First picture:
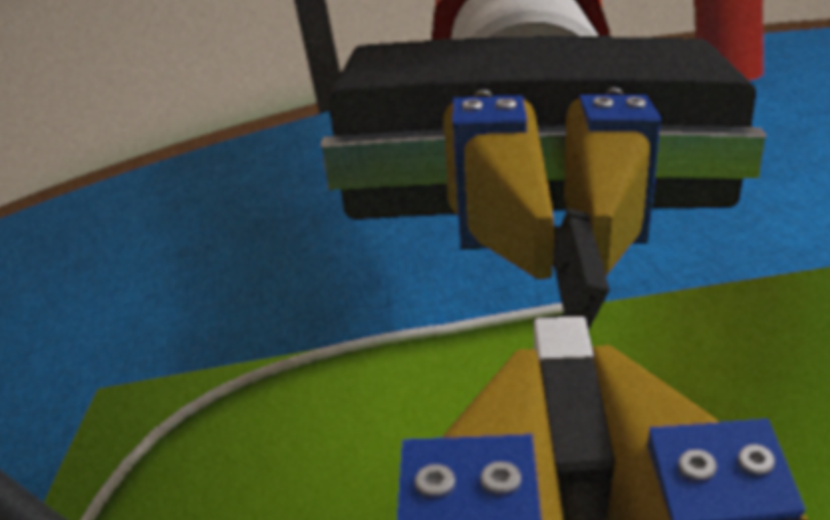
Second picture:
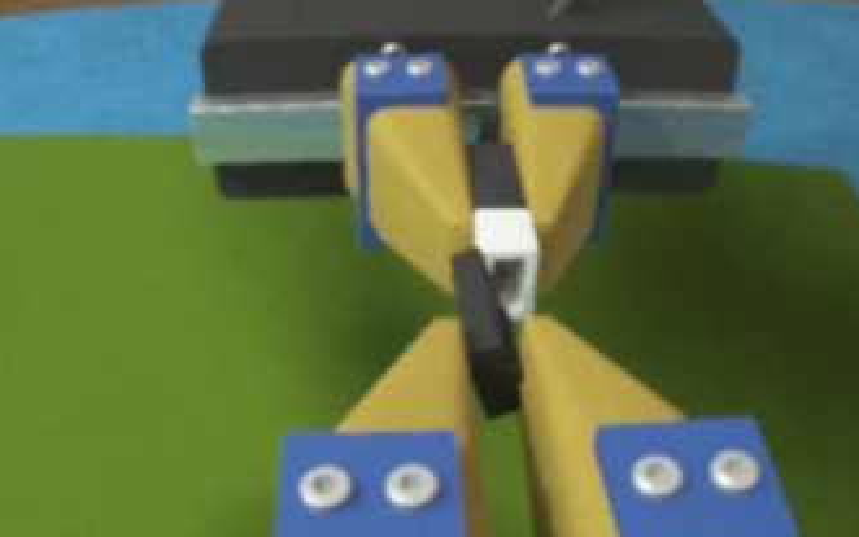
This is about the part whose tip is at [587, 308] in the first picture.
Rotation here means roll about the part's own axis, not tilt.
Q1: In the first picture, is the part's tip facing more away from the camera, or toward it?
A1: Toward
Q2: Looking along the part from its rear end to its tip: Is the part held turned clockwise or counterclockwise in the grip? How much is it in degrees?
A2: 20° counterclockwise
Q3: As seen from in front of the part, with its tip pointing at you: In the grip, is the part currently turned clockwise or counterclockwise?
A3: Clockwise
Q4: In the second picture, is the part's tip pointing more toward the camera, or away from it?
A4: Away
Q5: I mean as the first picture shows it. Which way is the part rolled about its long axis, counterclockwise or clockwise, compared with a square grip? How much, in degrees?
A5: 20° clockwise
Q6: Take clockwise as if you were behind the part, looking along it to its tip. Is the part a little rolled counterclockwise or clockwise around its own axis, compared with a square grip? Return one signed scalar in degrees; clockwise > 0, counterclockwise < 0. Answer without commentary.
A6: -20
